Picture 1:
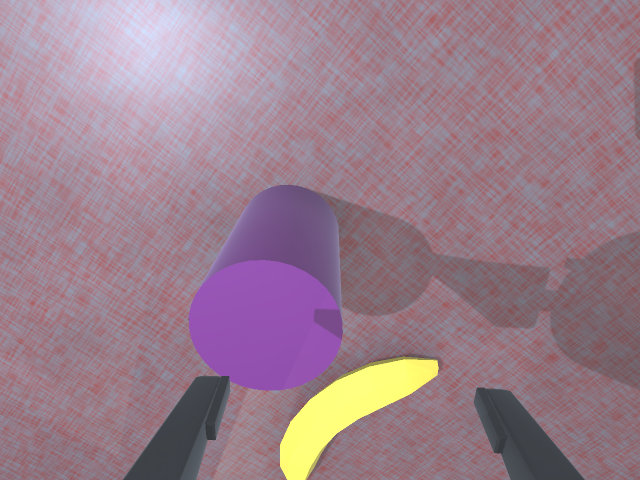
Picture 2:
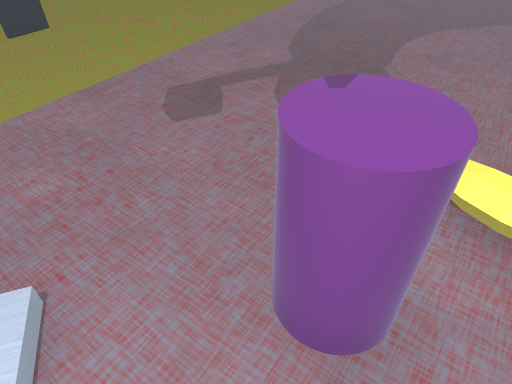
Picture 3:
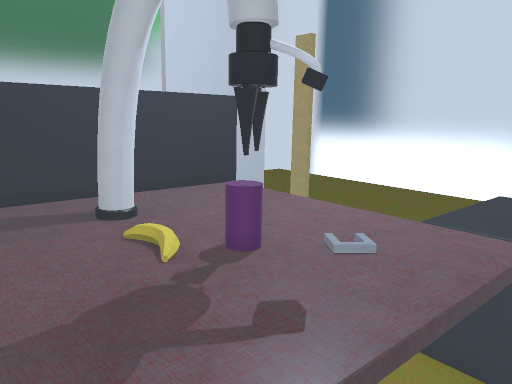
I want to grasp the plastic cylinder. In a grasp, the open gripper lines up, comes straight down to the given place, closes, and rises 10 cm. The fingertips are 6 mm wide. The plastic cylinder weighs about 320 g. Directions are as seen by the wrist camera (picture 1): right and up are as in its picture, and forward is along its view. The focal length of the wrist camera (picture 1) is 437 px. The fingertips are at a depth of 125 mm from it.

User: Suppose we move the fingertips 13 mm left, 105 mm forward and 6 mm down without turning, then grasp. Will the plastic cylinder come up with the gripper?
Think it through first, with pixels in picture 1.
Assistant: Open fingertips: (247, 329) and (380, 335)
Their height above the table: 70 mm
Way in: a finger hits the plastic cylinder at (226, 374).
Answer: No
